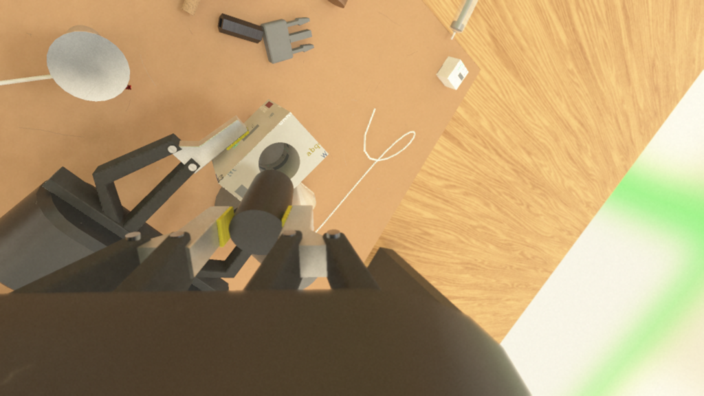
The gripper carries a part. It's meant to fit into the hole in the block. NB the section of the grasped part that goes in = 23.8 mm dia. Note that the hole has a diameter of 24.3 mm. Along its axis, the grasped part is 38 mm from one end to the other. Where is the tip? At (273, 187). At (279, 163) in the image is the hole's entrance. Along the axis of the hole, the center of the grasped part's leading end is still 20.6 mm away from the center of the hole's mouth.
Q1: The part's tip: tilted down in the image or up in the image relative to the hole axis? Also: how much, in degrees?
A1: Up, 10°
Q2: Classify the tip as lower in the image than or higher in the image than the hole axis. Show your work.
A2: Tip at (273, 187), hole at (279, 163)
Gap along the axis ≈ 20.6 mm
Pushed straight in, it lands at (265, 175)
Its miss has a component of 10.3 px down in the image
Scale that way ≈ 1.65 px/mm
Offset = 10.3 / 1.65 = 6.2 mm
Answer: Lower
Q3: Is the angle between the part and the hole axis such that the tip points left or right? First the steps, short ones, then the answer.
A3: Tip at (273, 187)
30 mm back along its center line: (261, 222)
If it were straight, that would be at (288, 210)
The difference has a component of 26.4 px left
At about 2.23 px/mm, that's 26.4 / 2.23 = 11.8 mm
Its rear end leans asin(11.8 / 30) = 23° that way, so its tip points right
Answer: Right
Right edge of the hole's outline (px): (300, 160)
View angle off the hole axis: 21°
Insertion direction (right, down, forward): [-0.41, -0.36, 0.84]
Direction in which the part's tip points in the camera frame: [-0.01, -0.55, 0.84]
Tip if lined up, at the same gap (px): (289, 174)
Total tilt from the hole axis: 25°
